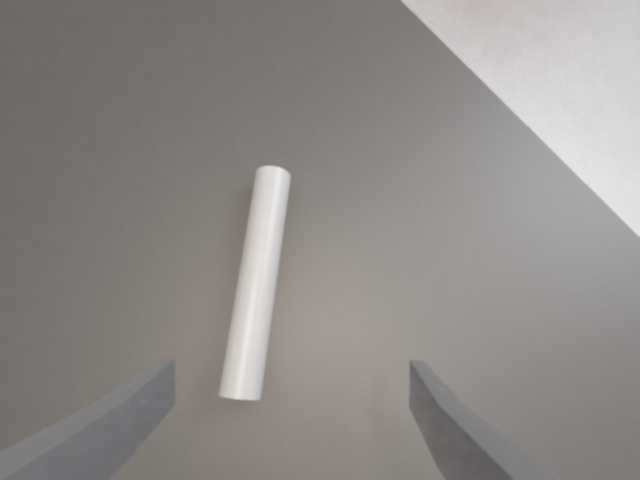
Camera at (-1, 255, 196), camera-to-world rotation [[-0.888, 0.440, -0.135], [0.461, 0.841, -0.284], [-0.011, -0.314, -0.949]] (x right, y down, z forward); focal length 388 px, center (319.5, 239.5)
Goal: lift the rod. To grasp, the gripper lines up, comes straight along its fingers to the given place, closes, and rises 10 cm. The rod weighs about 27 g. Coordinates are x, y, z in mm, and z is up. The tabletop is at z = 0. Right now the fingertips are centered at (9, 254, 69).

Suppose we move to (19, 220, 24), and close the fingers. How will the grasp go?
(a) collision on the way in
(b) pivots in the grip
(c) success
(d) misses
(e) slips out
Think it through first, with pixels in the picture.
Open fingertips: (165, 314) and (328, 315)
Their height above the table: 24 mm
Way in: clear.
Between the pads: nothing. They close 3 mm short of it.
Answer: d
